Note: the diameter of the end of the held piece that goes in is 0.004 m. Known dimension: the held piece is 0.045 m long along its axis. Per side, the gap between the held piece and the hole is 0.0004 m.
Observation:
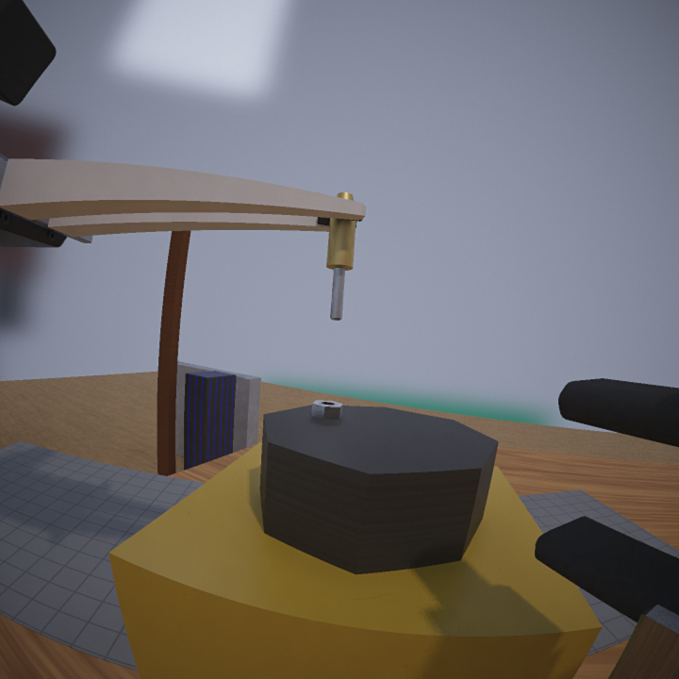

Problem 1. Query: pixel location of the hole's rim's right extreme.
(334, 404)
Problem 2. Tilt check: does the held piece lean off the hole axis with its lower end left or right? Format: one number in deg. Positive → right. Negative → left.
1
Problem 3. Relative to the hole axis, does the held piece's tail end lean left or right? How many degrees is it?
1° left
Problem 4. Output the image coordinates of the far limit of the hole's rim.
(328, 402)
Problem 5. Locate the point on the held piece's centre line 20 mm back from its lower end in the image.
(340, 261)
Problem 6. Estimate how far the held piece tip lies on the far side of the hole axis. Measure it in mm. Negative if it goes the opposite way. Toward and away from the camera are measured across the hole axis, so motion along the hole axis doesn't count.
-0.8
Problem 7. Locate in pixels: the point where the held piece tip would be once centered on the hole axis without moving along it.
(335, 320)
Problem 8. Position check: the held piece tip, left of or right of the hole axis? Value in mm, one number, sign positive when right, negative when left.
0.0
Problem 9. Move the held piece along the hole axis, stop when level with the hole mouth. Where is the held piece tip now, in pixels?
(328, 404)
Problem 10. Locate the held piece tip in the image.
(335, 320)
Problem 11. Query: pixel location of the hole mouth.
(327, 403)
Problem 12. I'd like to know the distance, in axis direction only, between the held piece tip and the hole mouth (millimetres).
28.5
